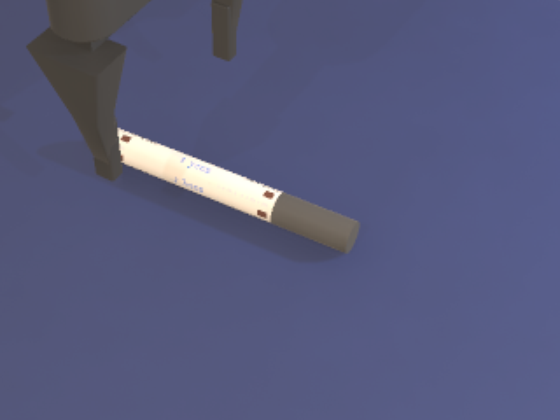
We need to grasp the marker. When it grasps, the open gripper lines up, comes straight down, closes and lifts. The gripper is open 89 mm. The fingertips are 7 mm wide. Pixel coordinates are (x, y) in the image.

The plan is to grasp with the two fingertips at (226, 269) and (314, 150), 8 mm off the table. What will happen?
It's held firmly, and lifts cleanly.
